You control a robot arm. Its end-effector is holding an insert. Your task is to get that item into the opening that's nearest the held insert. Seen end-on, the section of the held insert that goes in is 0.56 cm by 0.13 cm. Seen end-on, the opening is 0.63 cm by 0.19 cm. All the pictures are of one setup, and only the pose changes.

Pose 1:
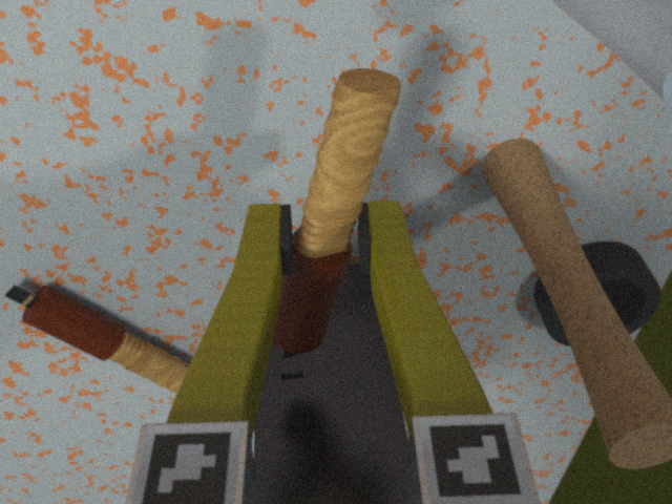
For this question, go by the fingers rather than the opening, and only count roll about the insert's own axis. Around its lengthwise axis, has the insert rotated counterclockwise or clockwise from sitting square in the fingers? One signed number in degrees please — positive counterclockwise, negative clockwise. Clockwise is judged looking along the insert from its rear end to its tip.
30

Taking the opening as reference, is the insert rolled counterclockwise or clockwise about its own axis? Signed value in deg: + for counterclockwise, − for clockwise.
26

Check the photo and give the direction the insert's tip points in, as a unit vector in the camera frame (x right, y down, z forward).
[-0.23, 0.73, 0.64]

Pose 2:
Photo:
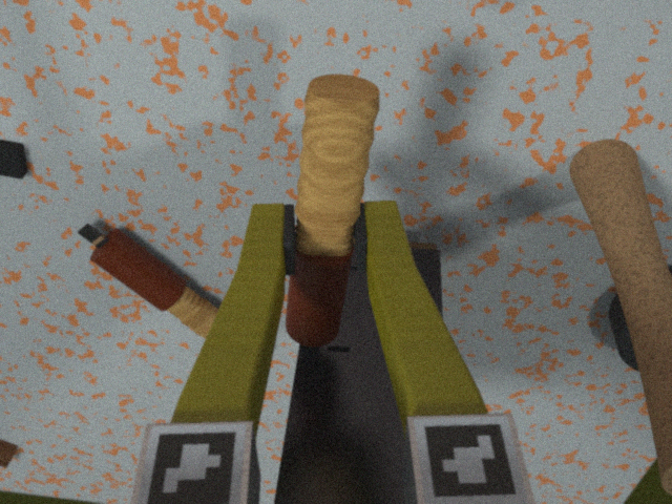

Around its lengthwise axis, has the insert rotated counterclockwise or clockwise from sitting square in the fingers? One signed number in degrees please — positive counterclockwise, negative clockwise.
0

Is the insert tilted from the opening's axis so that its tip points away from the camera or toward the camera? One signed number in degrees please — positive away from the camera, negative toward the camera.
5

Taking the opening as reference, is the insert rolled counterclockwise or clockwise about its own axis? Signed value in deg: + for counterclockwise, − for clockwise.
6

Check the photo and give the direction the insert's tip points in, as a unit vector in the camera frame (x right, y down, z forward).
[-0.11, 0.68, 0.73]
